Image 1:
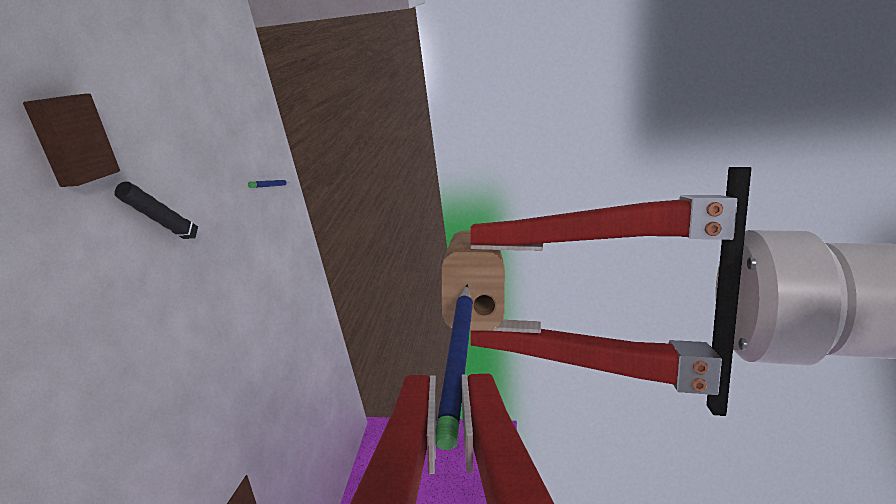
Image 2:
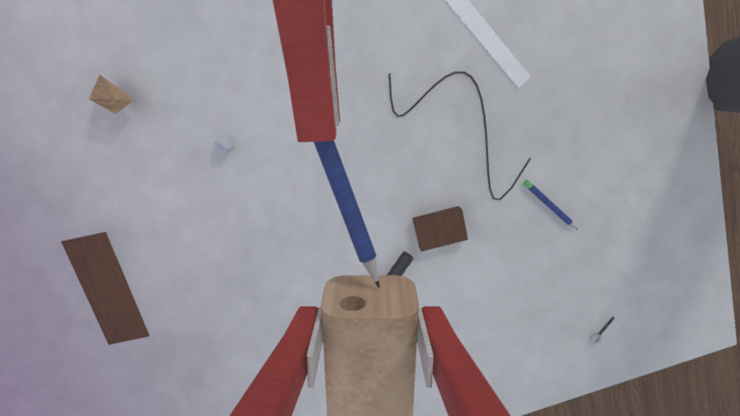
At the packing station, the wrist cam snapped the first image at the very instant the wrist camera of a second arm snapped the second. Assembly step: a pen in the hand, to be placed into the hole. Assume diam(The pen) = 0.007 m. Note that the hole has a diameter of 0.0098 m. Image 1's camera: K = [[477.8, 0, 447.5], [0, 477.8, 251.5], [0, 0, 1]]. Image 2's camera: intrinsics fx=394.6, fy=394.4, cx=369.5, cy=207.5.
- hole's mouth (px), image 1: (484, 305)
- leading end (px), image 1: (467, 284)
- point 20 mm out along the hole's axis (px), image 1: (484, 319)
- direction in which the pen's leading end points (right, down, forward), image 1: [0.11, -0.49, 0.87]
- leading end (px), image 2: (379, 287)
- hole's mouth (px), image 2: (352, 301)
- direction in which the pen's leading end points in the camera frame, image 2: [0.32, 0.90, 0.30]
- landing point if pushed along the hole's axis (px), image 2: (379, 290)
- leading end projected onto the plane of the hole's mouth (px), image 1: (467, 284)

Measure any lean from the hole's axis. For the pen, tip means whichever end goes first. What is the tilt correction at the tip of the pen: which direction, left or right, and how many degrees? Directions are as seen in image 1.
Left, 2.7°

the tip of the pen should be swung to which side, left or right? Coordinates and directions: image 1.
left

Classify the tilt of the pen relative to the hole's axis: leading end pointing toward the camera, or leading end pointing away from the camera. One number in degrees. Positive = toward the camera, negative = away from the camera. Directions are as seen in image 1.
19.0

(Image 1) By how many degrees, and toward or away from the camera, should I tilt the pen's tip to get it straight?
19.0 degrees, away from the camera.

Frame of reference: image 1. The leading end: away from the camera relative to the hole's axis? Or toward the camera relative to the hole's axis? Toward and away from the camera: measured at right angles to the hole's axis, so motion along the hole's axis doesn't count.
toward

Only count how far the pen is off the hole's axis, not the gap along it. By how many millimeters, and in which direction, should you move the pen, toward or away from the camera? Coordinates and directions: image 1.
10.0 mm away from the camera

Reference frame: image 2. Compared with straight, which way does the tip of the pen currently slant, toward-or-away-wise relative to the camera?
Toward the camera
